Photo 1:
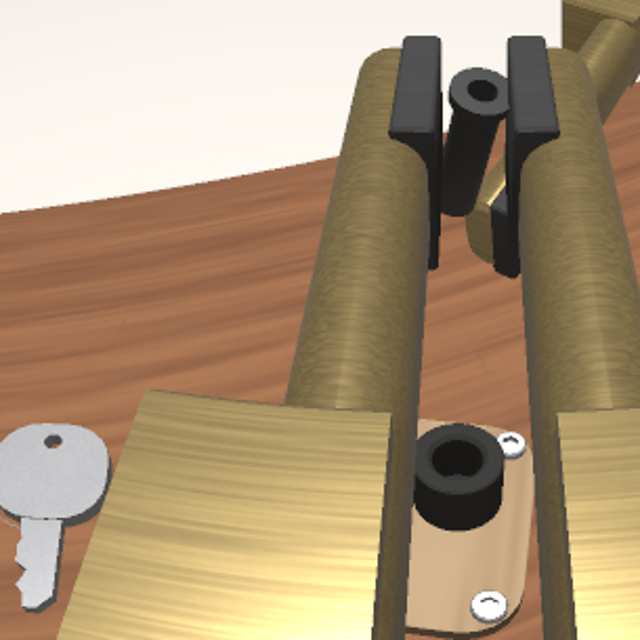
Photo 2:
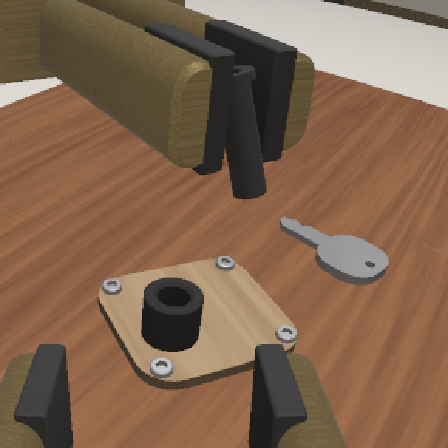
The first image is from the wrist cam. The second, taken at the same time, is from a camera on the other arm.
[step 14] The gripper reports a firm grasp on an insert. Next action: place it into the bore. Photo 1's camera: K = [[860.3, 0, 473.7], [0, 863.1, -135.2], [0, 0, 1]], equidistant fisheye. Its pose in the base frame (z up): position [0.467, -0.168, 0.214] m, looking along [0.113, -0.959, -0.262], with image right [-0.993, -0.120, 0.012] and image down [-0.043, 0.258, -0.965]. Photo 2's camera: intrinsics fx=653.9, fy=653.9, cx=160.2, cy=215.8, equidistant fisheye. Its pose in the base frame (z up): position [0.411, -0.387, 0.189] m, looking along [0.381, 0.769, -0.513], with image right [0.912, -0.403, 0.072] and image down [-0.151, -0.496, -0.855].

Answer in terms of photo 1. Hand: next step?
Tilt the insert's back end 9 degrees left and 14 degrees farther from the camera, pivoting on its tip. Move the insert 22.8 mm closer to the camera. Then push it straight in.
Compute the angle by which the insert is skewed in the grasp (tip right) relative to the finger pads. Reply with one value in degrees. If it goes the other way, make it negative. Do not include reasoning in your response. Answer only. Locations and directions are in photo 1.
-10
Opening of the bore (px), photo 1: (457, 456)
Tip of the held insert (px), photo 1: (454, 200)
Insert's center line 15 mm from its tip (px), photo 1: (469, 142)
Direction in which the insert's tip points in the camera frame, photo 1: [-0.17, 0.86, 0.48]
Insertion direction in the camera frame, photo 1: [-0.01, 0.97, 0.26]
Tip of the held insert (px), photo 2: (249, 192)
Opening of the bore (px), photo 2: (174, 294)
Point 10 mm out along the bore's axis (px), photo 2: (177, 264)
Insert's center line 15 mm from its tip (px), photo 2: (239, 126)
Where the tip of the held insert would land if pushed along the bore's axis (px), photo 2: (224, 343)
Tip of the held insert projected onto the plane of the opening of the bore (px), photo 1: (454, 367)
